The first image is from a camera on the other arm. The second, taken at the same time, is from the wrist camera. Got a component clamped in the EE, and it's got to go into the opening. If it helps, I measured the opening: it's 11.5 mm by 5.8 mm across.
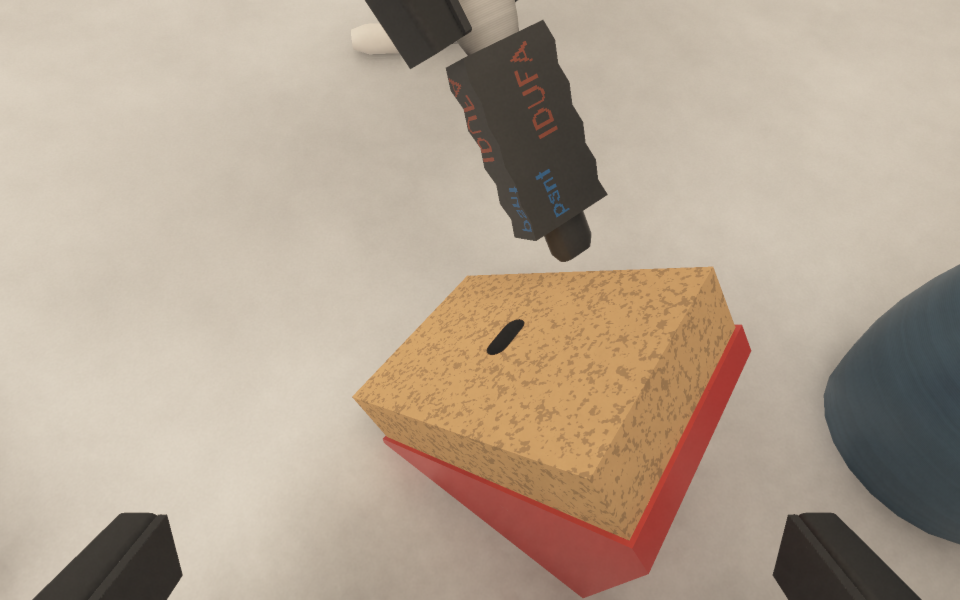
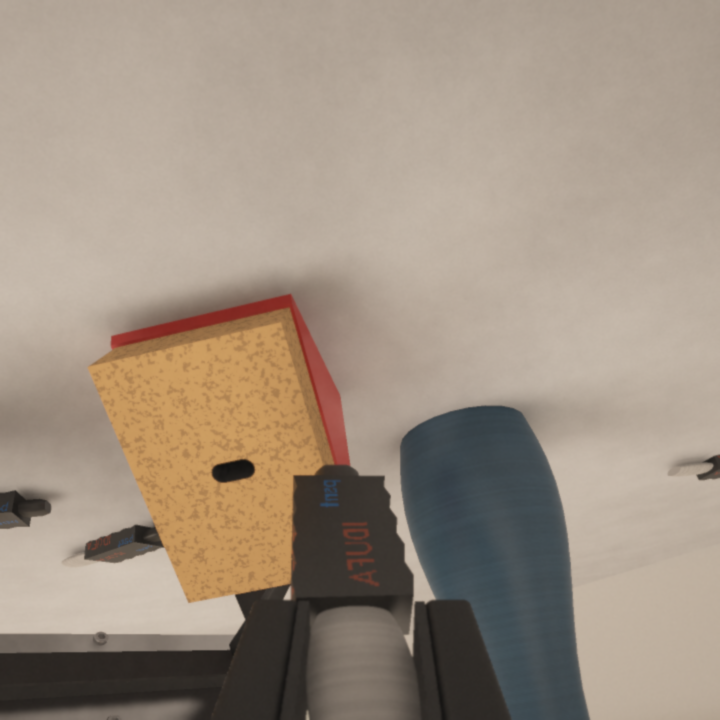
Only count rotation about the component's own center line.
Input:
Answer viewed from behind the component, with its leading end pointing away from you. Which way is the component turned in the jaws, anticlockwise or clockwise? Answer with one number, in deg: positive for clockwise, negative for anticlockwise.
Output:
3.9
